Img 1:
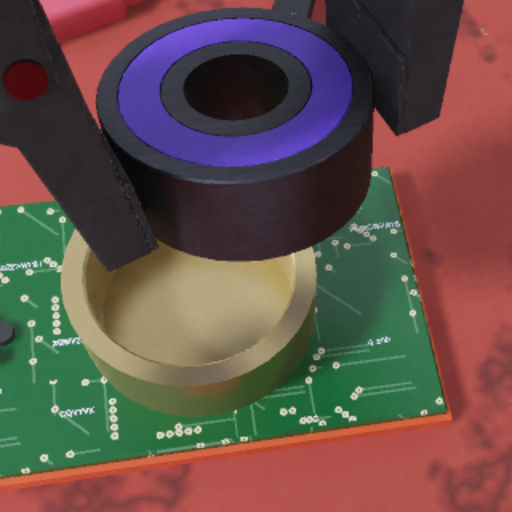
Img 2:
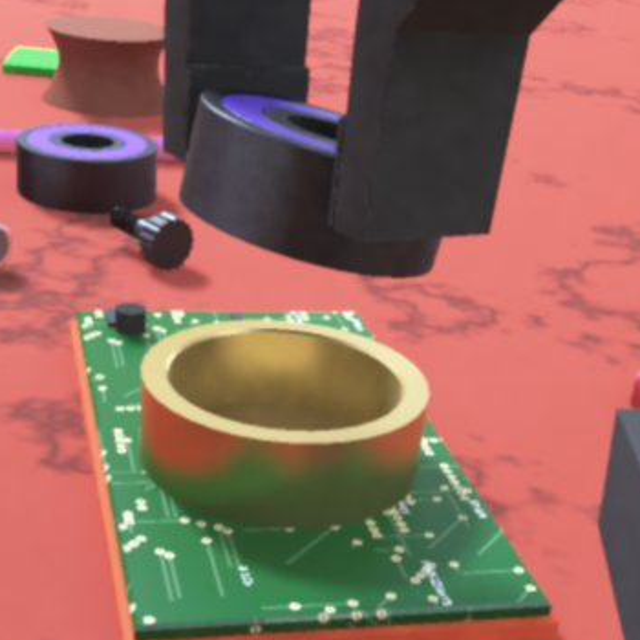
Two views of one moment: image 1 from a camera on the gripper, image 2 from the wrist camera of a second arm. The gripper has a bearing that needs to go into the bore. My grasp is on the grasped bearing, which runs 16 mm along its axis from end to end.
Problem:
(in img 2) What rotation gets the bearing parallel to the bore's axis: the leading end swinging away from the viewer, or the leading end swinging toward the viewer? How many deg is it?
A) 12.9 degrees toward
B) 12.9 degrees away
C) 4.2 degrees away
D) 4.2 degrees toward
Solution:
C
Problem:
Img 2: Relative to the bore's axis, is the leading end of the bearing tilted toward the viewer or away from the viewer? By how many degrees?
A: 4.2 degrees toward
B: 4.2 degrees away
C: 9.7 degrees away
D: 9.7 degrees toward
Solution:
A
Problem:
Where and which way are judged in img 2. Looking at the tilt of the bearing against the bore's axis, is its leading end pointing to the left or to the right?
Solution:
left
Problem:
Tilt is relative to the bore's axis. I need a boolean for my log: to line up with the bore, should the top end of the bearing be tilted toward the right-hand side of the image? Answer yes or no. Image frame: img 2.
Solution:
no
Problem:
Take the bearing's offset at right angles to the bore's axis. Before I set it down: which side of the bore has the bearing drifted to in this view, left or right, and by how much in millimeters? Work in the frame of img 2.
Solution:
Right, 1.3 millimeters
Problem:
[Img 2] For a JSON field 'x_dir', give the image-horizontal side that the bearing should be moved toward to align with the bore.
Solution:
left
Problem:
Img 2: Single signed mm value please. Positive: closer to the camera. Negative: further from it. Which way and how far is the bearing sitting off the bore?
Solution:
13.8
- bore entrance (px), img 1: [190, 270]
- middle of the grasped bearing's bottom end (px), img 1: [247, 169]
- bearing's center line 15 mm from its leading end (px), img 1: [236, 90]
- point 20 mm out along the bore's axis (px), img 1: [176, 212]
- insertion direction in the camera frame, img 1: [-0.07, 0.35, 0.93]
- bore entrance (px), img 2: [286, 375]
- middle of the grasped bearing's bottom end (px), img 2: [307, 228]
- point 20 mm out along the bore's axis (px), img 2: [295, 271]
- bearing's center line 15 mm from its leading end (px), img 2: [332, 135]
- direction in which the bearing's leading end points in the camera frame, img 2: [-0.27, 0.86, 0.42]
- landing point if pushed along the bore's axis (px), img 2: [290, 409]
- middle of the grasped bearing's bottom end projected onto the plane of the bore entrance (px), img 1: [256, 271]
